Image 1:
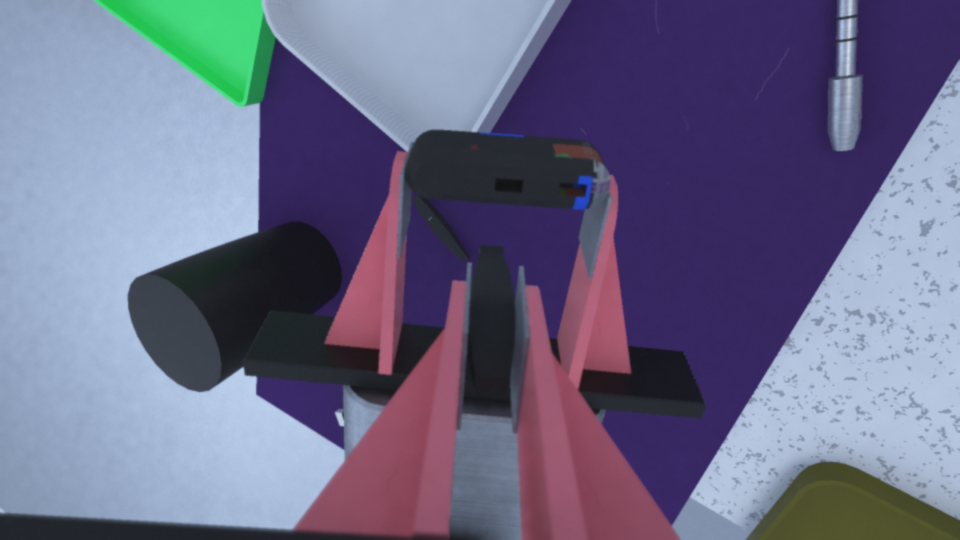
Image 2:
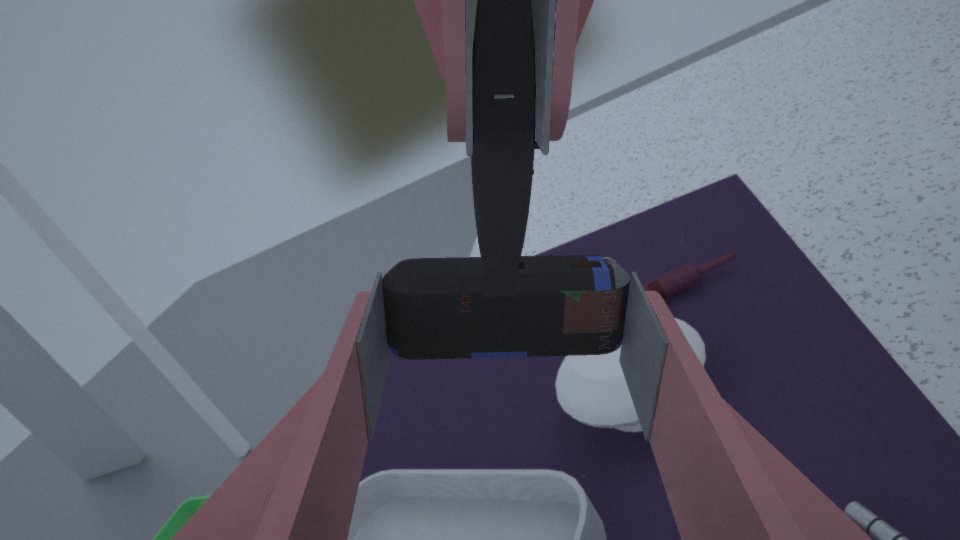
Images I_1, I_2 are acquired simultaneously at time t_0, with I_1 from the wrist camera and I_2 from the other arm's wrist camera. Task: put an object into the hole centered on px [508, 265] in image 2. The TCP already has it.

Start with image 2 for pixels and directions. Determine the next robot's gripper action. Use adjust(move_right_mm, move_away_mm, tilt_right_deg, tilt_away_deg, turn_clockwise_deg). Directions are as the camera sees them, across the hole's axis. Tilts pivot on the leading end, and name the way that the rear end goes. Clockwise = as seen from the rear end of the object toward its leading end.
adjust(1.4, 14.9, 0, 0, 0)
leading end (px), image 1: (491, 249)
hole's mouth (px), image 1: (508, 185)
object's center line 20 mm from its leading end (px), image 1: (491, 298)
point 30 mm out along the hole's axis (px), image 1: (513, 250)
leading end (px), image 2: (499, 293)
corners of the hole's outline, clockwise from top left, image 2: (491, 262), (523, 261), (525, 269), (492, 269)
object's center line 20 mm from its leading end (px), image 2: (501, 169)
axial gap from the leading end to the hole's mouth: 2 mm
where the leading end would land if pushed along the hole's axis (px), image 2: (499, 306)
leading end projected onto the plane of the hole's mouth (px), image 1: (491, 245)
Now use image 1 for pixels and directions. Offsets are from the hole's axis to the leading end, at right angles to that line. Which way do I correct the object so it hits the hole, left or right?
right
